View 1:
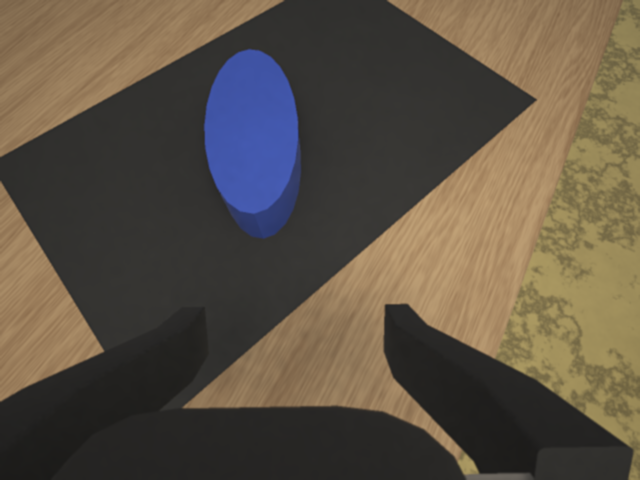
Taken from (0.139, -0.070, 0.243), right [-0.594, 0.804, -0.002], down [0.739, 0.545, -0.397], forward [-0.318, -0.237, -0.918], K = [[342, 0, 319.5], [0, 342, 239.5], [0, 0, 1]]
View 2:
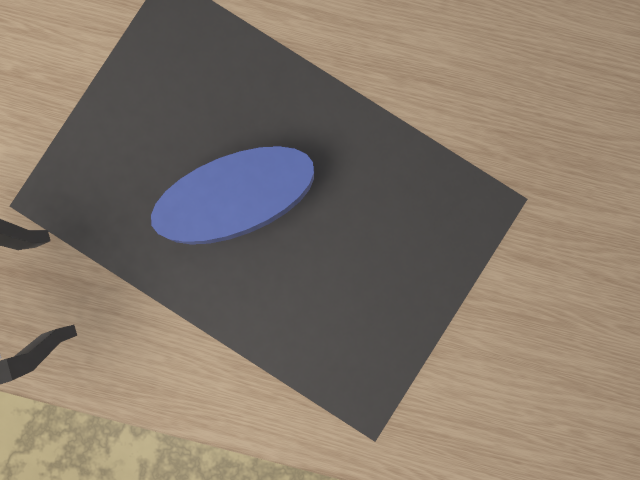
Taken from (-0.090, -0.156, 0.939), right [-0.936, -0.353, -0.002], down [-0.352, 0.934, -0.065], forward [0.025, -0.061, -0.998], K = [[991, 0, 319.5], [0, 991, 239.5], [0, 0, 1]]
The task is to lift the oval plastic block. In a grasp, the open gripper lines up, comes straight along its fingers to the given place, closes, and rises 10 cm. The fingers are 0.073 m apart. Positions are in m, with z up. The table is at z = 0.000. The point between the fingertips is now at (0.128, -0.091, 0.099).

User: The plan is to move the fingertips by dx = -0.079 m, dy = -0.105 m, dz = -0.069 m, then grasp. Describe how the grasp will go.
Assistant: It's held firmly, and lifts cleanly.

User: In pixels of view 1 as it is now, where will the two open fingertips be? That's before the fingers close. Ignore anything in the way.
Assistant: (207, 172) and (305, 171)

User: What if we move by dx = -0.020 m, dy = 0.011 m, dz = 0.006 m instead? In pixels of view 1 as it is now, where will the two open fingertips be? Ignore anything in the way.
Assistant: (256, 305) and (434, 302)

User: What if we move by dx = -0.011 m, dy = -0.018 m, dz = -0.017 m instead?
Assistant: (207, 295) and (359, 292)
